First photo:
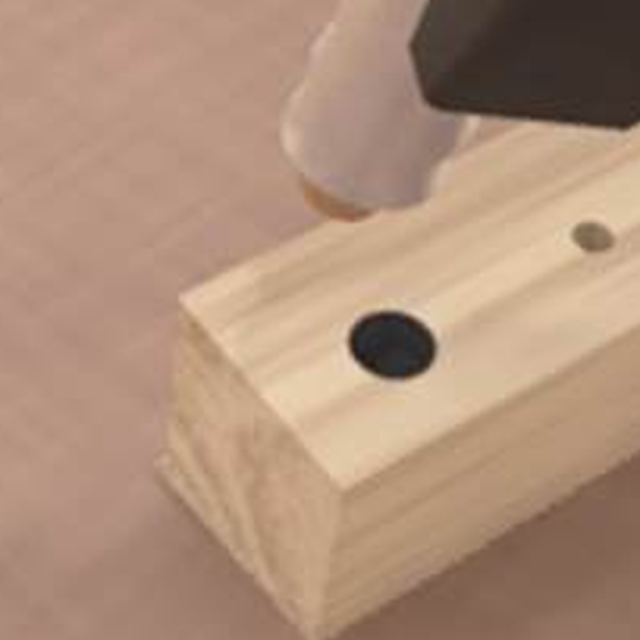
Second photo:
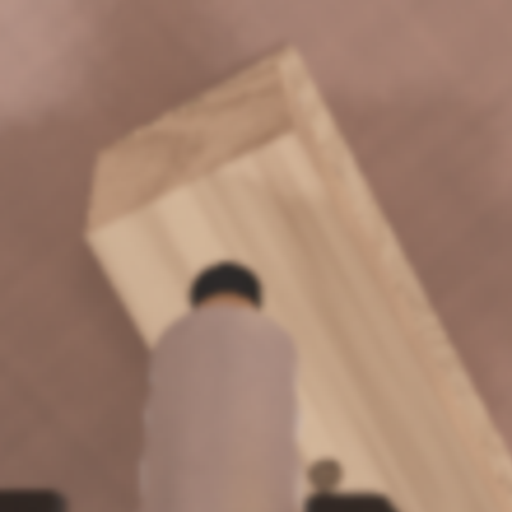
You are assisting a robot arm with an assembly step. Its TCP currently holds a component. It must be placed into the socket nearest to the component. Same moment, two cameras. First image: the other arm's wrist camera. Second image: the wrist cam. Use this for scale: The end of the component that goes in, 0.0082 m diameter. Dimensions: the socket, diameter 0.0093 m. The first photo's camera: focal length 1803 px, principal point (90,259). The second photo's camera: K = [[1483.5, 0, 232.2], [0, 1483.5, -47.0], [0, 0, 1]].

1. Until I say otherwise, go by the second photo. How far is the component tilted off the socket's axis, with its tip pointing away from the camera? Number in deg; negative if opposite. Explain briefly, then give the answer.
If it were straight, the component would be seen about 26° from end-on
It's seen about 39° from end-on
Its back end leans 39 - 26 = 13° further from the camera, so its tip points nearer to the camera
Answer: -13
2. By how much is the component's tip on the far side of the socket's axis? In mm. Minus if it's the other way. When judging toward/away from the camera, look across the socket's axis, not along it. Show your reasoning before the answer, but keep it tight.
The second photo: tip at (226,325), socket at (226,296)
The first photo: tip at (339,189), socket at (392,344)
Let g be the gap along the axis, d the offset away from the second photo's camera, and s the offset to the right in the second photo
s ≈ -0.2 mm
In the second photo it looks 3.0 mm out along the axis: 0.42 g + 0.91 d = 3.0
In the first photo it looks 13.0 mm out along the axis: 0.63 g + 0.32 d + 0.71 s = 13.0
Solving: g = 25.1 mm, d = -8.3 mm
Answer: -8.3
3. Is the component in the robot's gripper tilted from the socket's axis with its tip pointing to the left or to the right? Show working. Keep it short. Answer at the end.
Tip at (226,325)
20 mm back along its center line: (221,465)
If it were straight, that would be at (234,422)
The difference has a component of 15.8 px to the left
At about 10.78 px/mm, that's 15.8 / 10.78 = 1.5 mm
Its back end leans asin(1.5 / 20) = 4° that way, so its tip points to the right
Answer: right
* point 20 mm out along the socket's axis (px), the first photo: (419,214)
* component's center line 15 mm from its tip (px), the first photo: (399,77)
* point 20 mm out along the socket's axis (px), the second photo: (232,374)
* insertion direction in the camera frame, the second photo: [-0.04, -0.20, 0.98]
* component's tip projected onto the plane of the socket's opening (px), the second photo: (219,232)
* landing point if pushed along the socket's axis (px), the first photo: (313,356)
